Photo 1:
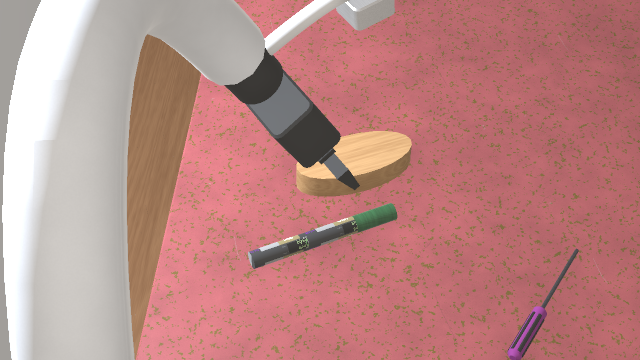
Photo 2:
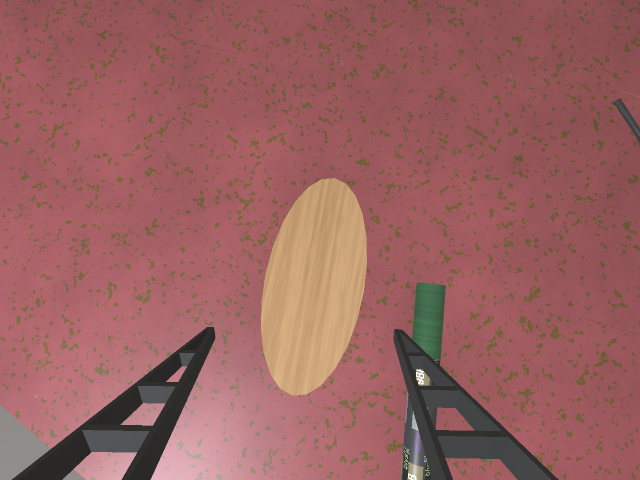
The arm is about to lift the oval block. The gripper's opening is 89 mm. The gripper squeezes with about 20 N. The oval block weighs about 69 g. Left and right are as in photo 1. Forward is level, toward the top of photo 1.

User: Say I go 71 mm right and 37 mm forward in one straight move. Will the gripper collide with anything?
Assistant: No.
